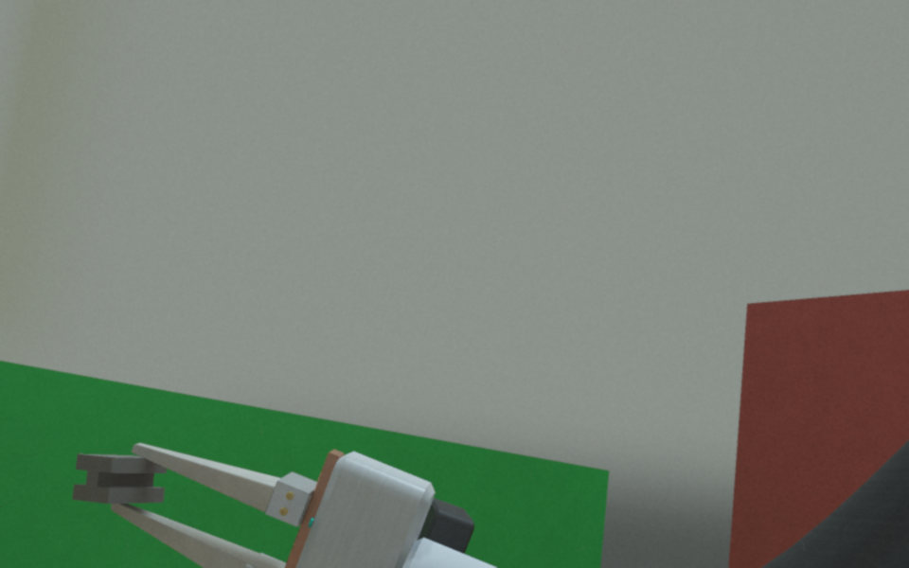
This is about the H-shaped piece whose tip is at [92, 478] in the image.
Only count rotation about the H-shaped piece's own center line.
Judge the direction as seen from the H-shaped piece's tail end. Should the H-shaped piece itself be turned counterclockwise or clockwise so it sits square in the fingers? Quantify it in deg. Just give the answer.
Counterclockwise, 19 degrees

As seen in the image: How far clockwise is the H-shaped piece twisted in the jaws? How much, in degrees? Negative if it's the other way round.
-19

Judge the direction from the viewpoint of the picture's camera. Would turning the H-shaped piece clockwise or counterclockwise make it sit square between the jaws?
Clockwise

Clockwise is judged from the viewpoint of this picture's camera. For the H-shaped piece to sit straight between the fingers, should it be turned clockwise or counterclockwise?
Clockwise
